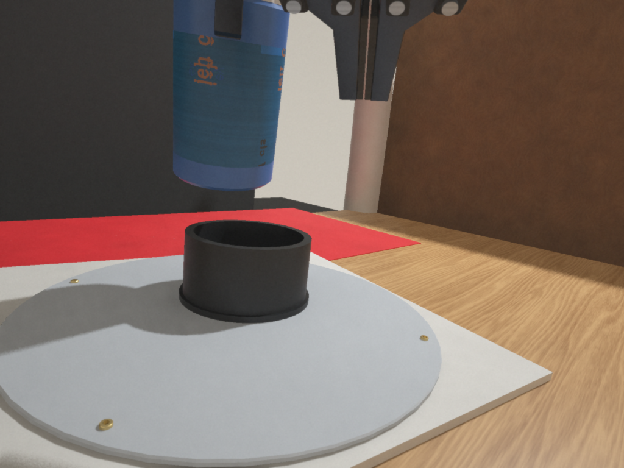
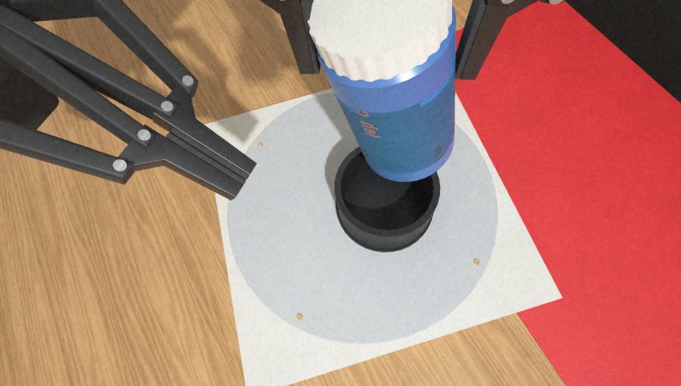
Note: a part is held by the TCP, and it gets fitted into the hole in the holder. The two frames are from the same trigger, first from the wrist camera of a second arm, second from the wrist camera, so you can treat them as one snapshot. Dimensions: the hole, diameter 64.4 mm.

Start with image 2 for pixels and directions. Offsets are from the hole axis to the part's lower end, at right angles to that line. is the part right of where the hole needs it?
yes
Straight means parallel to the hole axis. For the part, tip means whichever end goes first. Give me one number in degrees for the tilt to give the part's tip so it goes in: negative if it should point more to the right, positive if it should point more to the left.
+12°
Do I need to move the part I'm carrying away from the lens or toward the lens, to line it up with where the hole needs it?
I need to move it toward the lens.
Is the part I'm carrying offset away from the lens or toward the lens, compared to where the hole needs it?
It's offset away from the lens.
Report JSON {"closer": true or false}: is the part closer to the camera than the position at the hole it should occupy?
{"closer": false}
